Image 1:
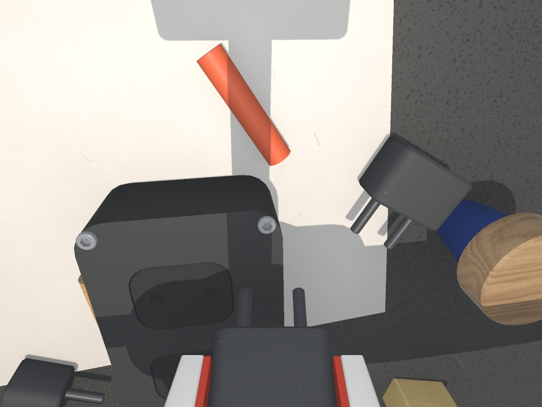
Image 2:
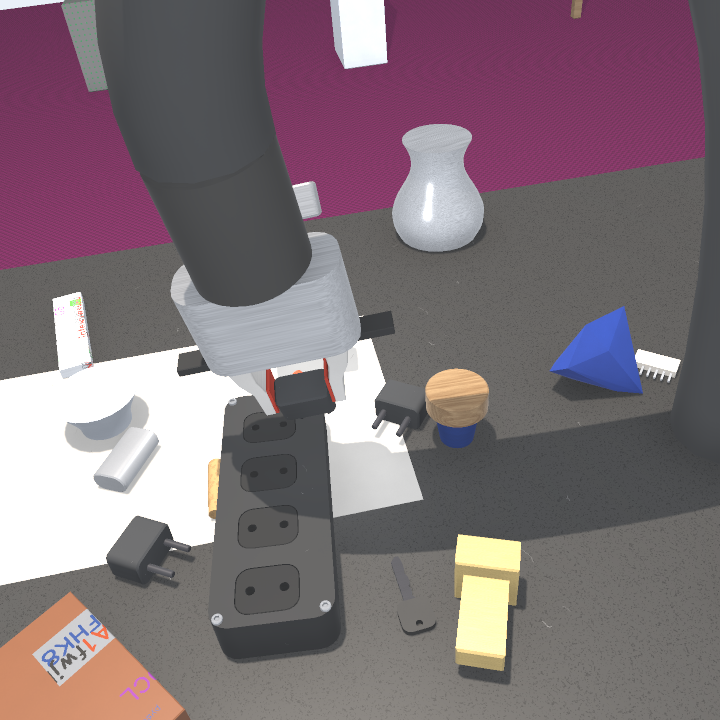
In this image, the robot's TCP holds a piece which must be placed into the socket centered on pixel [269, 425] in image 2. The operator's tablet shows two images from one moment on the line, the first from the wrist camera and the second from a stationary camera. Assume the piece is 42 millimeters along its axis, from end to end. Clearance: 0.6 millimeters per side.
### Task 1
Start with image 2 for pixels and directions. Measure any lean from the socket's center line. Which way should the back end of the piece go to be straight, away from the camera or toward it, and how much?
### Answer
Away from the camera, 19 degrees.

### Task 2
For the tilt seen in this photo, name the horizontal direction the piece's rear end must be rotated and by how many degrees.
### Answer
Right, 10°

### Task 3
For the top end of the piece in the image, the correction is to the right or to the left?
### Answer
right

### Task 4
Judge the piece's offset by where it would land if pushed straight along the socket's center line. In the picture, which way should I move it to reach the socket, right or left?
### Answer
left

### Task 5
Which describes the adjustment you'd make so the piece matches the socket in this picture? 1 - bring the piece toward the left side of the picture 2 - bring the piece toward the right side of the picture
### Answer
1
